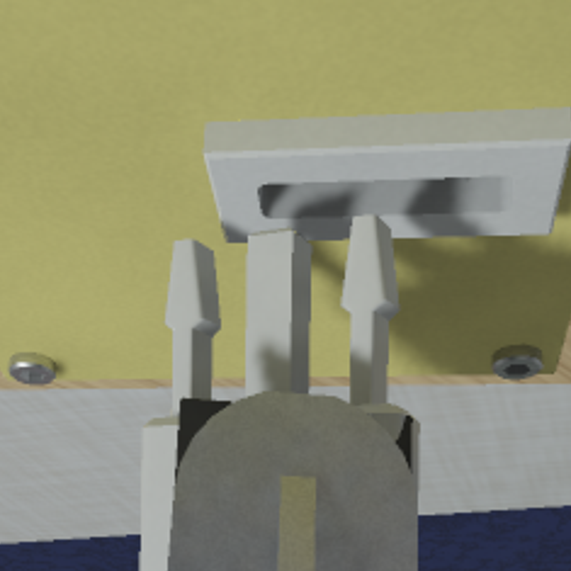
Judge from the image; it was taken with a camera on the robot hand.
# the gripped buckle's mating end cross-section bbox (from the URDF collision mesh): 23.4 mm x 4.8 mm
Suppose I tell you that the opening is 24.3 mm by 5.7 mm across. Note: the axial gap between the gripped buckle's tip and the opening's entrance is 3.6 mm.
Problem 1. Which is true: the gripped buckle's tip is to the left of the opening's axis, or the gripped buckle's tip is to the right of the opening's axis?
left

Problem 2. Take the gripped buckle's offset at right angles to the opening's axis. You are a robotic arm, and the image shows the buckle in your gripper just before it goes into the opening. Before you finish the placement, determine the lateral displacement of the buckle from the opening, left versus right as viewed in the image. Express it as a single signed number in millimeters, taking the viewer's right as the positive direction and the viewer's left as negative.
-10 mm

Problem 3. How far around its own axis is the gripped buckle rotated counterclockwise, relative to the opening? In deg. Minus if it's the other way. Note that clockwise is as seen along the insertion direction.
+18

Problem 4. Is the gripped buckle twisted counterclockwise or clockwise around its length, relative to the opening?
counterclockwise

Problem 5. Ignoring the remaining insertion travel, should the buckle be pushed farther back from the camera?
No.

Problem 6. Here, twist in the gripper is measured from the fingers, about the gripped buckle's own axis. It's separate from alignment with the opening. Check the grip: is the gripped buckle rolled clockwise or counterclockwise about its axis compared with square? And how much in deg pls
counterclockwise, 30°

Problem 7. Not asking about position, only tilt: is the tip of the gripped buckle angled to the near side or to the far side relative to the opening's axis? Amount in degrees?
near side, 15°
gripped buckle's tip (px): (280, 235)
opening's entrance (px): (384, 198)
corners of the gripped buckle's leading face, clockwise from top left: (172, 241), (375, 213), (392, 229), (195, 254)
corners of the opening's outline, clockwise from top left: (256, 184), (517, 175), (511, 211), (262, 219)
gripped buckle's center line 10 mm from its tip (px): (278, 339)
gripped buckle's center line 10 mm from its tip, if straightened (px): (275, 329)
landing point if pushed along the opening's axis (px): (281, 202)
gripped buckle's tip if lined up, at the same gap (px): (384, 231)
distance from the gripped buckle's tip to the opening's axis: 10 mm
